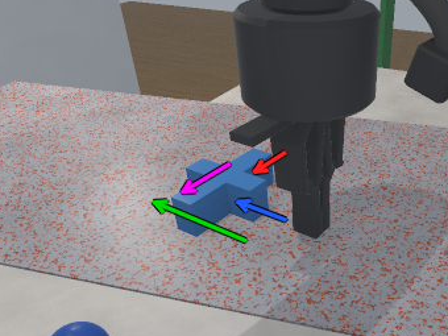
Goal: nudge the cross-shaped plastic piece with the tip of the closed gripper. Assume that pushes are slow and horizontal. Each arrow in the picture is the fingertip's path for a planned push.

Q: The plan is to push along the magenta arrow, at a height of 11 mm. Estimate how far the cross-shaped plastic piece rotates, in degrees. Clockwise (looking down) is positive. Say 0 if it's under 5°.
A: -43
